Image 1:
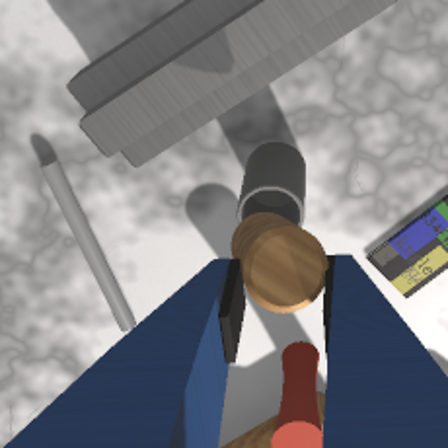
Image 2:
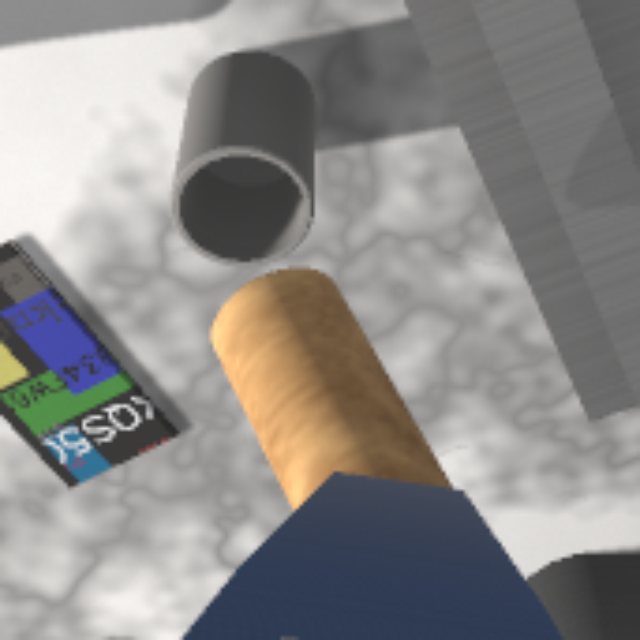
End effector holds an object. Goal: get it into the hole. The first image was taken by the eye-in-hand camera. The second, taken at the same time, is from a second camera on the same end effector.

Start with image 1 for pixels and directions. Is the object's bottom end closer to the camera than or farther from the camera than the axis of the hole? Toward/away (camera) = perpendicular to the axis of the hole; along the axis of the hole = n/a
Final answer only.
closer

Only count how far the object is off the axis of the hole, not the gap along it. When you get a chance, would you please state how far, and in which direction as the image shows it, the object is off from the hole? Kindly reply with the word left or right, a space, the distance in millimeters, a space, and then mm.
left 1.0 mm

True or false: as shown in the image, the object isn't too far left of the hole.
False

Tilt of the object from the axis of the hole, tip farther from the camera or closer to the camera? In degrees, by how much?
26.2° farther

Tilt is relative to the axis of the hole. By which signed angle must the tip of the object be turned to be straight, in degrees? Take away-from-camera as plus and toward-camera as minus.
-26.2°

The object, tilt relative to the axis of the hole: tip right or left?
left

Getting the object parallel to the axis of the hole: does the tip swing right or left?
right
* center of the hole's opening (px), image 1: (270,215)
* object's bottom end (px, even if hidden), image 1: (263,244)
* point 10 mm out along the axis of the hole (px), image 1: (268,234)
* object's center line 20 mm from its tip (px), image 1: (271,253)
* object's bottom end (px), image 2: (272,309)
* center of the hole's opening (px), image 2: (242,209)
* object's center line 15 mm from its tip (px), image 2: (320,399)
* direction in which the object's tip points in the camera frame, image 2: [-0.48, -0.65, 0.59]
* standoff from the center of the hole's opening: 22.9 mm
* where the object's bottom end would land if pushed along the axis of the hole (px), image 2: (277,212)
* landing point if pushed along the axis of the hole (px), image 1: (269,201)

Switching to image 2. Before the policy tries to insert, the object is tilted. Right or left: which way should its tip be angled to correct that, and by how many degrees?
Right, 23.9 degrees

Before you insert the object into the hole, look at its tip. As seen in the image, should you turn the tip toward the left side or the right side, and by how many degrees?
The right side, 23.9 degrees
